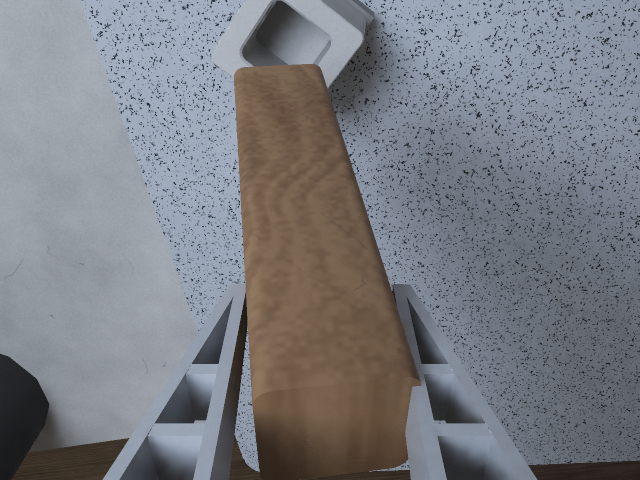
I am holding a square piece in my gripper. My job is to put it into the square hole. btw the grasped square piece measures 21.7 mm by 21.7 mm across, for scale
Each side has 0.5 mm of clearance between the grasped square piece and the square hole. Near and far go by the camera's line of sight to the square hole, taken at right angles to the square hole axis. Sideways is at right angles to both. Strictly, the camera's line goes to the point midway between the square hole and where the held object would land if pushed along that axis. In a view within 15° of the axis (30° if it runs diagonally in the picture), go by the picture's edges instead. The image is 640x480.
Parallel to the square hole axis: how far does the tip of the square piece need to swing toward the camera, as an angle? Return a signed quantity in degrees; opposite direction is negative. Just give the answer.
-1

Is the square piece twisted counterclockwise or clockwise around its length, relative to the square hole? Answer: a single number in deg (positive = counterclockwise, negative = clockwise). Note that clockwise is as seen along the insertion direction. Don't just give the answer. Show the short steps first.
Across its tip, its midline runs from [236, 108] to [322, 103]
Matched to the square hole, that would run from [242, 84] to [314, 126]
So it's rolled about 36° counterclockwise
So: 36

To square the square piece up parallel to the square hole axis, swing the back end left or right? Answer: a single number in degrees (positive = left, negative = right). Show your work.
Tip at [279, 106]
50 mm back along its center line: [300, 228]
If it were straight, that would be at [237, 194]
The difference has a component of 72.8 px right
At about 5.34 px/mm, that's 72.8 / 5.34 = 13.6 mm
Its back end leans asin(13.6 / 50) = 16° that way, so its tip points left
So: 16

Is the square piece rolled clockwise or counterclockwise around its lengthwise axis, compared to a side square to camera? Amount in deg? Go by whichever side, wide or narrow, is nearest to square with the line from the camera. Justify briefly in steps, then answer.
Across its tip, its midline runs from [236, 108] to [322, 103]
Square to the camera, that would run from [237, 113] to [321, 99]
So it's rolled about 7° clockwise
So: clockwise, 7°

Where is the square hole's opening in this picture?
[285, 48]

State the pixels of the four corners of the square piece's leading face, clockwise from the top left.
[232, 67], [322, 63], [321, 140], [239, 146]

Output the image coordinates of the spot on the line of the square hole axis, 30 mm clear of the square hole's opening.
[270, 74]

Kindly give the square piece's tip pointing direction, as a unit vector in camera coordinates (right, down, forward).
[-0.13, -0.63, 0.76]

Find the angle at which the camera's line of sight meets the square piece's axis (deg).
28°

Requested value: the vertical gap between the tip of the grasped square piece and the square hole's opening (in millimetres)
49.5 mm

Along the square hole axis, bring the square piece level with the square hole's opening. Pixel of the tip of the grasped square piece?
[303, 56]

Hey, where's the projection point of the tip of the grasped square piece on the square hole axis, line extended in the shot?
[257, 96]

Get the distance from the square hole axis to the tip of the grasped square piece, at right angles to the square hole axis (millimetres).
6.1 mm
